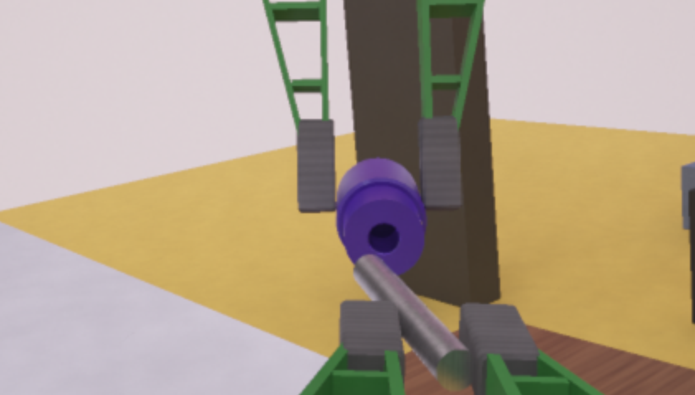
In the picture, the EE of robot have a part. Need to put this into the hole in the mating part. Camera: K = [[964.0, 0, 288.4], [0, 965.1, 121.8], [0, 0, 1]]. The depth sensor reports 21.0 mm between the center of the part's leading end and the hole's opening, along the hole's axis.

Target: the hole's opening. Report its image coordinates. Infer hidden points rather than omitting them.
(383, 238)
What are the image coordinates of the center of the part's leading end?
(369, 270)
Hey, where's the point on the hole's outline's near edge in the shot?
(382, 223)
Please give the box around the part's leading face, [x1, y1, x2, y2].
[353, 254, 385, 286]
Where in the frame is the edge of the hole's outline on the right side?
(399, 236)
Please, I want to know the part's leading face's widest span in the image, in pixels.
33
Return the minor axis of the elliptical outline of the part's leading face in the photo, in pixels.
31
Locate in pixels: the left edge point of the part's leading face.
(353, 273)
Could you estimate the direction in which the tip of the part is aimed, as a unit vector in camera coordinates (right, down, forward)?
[-0.19, -0.15, 0.97]
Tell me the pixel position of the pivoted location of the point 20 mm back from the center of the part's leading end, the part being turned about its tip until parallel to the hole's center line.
(373, 312)
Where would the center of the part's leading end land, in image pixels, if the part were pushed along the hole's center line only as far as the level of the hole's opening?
(366, 237)
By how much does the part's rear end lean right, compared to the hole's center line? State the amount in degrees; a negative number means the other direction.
14
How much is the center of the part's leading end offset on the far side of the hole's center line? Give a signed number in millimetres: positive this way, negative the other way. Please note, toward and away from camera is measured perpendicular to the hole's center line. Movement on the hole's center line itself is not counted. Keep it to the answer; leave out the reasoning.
-0.8
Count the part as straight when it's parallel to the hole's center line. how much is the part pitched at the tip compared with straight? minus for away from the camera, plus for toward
+3°
